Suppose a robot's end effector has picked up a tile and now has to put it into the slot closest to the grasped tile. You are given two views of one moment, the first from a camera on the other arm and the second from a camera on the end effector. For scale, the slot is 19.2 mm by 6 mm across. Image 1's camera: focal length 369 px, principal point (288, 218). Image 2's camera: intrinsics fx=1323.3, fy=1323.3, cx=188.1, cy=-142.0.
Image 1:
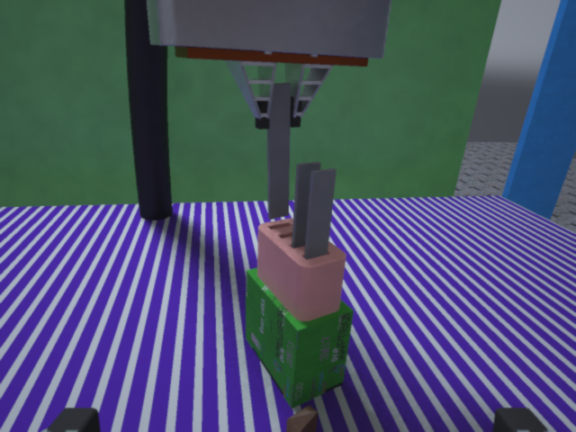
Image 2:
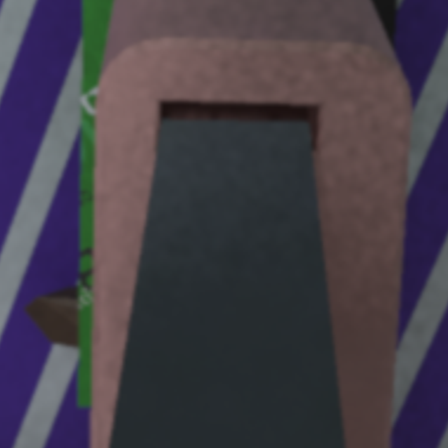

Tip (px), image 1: (278, 216)
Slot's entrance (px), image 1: (280, 225)
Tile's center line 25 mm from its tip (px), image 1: (278, 187)
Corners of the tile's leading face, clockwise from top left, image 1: (268, 218), (286, 213), (288, 215), (270, 220)
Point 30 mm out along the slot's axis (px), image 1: (281, 189)
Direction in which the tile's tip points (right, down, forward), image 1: [-0.01, 0.91, 0.42]
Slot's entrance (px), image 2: (238, 127)
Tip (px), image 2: (235, 134)
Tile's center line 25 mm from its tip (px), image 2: (232, 240)
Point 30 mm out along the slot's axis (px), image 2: (249, 250)
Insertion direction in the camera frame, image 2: [0.00, -0.20, 0.98]
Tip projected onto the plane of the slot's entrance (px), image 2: (233, 111)
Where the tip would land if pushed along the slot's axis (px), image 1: (278, 224)
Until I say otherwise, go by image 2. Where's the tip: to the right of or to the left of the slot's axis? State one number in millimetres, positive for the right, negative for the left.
0
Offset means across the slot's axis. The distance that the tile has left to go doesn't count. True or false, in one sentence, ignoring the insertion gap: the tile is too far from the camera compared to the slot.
False, it is not too far from the camera.
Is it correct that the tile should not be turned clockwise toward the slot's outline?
No
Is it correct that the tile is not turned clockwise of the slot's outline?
Yes
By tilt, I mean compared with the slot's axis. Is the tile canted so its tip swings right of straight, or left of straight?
Right
